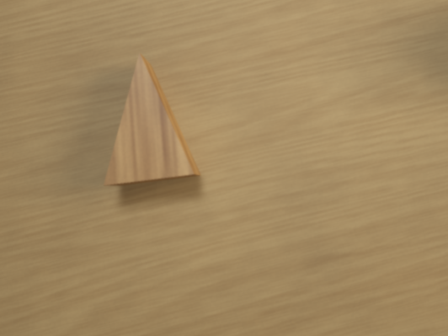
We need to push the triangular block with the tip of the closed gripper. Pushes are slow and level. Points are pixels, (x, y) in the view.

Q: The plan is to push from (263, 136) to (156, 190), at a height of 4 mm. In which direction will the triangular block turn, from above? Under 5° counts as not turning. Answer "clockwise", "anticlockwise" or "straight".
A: clockwise
